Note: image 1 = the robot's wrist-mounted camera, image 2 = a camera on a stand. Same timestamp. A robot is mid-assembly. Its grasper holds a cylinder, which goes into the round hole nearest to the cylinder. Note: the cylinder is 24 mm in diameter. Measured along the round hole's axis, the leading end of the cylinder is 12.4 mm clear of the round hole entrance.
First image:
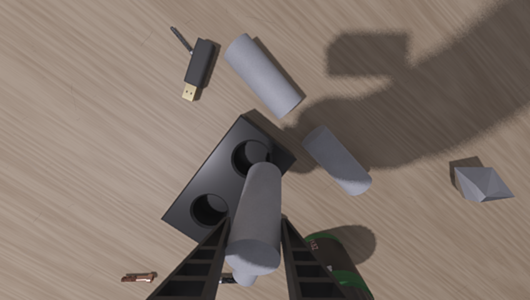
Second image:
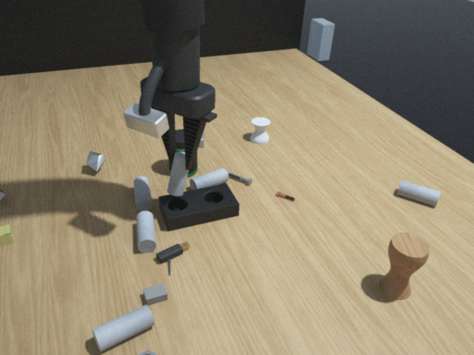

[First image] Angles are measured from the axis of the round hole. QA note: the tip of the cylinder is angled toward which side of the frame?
Right
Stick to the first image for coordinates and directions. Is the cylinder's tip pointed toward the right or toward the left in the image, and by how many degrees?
Toward the right, 5°
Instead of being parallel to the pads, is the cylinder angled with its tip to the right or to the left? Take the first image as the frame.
Right
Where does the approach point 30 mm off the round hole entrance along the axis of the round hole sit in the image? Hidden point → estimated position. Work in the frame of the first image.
(249, 173)
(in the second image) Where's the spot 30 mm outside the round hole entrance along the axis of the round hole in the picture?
(176, 187)
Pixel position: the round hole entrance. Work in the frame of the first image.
(251, 160)
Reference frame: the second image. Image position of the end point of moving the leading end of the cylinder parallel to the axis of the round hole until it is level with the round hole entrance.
(175, 198)
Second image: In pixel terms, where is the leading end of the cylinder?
(175, 192)
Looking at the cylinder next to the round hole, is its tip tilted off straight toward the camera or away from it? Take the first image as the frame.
Its tip is tilted off toward the camera.
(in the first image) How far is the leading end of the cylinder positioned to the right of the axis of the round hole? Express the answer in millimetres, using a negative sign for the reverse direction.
+10
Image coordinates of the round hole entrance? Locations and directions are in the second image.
(177, 203)
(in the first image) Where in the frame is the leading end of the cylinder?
(264, 176)
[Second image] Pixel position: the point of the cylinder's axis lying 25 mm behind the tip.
(178, 177)
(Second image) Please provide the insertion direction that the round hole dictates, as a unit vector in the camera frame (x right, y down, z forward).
[-0.04, 0.83, 0.56]
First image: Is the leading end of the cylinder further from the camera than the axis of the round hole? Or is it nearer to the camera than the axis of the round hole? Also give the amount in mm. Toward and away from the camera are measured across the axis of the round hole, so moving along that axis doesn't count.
8 mm further
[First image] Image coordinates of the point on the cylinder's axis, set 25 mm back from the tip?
(260, 201)
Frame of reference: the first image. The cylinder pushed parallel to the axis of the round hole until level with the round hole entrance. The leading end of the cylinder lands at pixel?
(264, 170)
